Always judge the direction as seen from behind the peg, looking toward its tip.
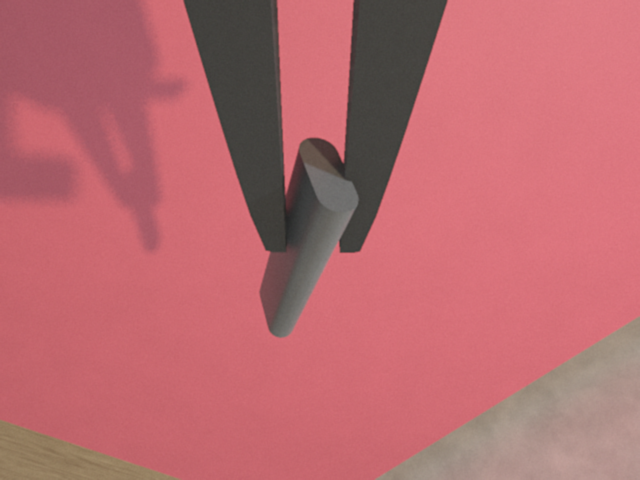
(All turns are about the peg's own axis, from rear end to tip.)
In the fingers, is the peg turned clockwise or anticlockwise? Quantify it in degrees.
18° anticlockwise

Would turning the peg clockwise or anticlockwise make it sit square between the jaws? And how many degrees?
18° clockwise
